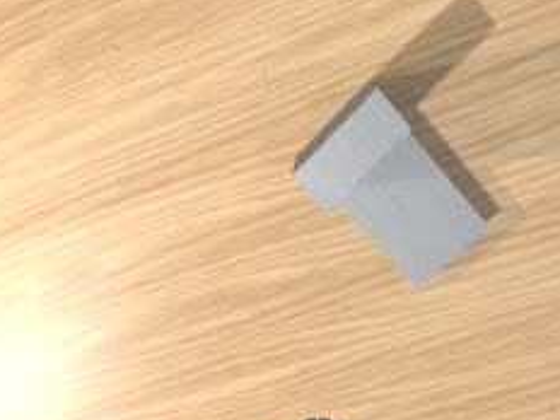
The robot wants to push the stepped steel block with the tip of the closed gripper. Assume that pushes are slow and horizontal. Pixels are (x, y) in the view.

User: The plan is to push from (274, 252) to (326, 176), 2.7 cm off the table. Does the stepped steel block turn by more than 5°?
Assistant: Yes.
